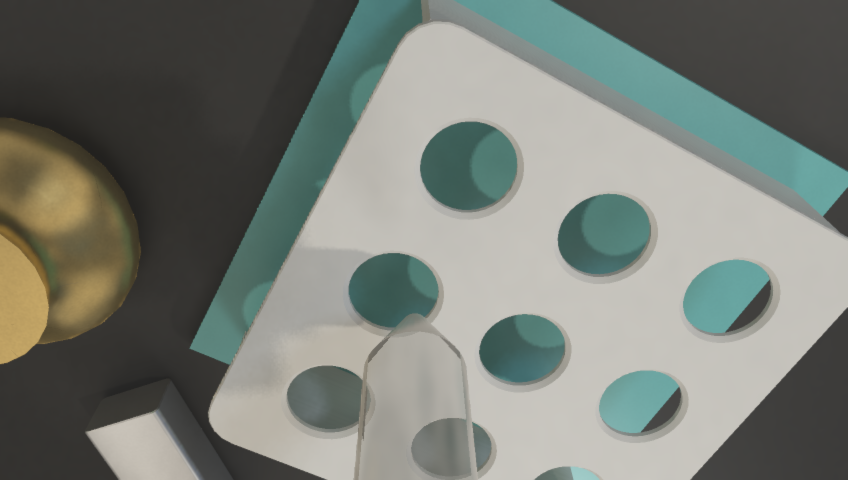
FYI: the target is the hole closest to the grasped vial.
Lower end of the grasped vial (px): (414, 323)
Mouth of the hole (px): (393, 295)
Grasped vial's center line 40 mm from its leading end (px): (415, 447)
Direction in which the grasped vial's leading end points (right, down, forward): [-0.01, -0.46, 0.89]
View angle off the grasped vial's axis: 33.2°
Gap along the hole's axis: 14 mm
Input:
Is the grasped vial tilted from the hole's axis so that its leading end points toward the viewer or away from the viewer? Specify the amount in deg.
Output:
0.0°
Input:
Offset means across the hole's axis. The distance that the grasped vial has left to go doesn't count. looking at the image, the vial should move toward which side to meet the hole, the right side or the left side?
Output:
the left side
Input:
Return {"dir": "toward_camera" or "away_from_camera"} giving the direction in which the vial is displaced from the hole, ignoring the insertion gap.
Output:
{"dir": "toward_camera"}
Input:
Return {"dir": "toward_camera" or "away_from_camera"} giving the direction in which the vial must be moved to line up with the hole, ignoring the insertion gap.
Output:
{"dir": "away_from_camera"}
